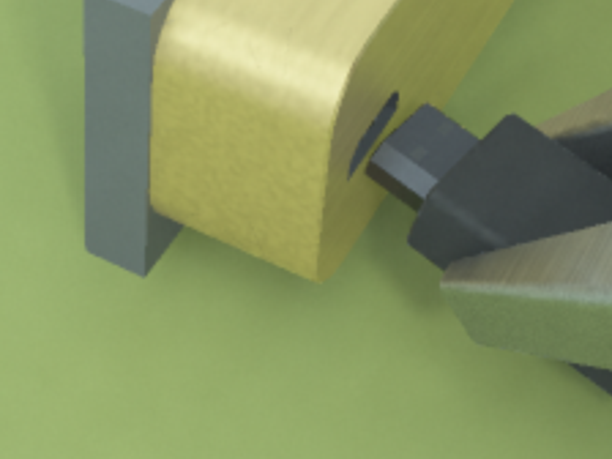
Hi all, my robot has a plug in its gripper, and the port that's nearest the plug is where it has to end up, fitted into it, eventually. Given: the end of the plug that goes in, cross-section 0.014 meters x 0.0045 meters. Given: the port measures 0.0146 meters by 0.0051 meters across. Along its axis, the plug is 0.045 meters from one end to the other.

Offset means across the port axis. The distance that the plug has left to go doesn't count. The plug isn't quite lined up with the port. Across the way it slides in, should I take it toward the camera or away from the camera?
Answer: toward
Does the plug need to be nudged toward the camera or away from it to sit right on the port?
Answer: Toward it
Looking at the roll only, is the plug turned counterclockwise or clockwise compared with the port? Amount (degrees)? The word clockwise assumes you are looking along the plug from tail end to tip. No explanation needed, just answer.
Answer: clockwise, 3 degrees
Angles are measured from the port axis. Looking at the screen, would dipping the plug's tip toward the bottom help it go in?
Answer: Yes
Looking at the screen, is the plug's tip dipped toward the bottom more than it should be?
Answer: No
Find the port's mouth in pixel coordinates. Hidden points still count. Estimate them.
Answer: [374, 130]
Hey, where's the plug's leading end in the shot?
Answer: [398, 132]
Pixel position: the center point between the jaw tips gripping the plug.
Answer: [503, 230]
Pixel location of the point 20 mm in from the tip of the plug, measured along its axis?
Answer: [533, 229]
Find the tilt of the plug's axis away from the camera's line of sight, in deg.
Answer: 78 degrees
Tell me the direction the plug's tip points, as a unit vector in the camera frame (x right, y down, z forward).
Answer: [-0.75, -0.55, 0.37]
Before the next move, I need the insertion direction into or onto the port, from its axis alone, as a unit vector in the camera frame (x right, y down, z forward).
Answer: [-0.86, -0.33, 0.38]
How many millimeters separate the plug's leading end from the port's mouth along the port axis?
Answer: 2 mm
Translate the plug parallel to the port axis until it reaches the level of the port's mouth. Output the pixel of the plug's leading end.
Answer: [385, 127]
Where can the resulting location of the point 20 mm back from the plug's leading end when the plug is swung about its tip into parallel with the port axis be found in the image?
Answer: [552, 193]
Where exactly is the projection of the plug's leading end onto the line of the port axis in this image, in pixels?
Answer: [387, 136]
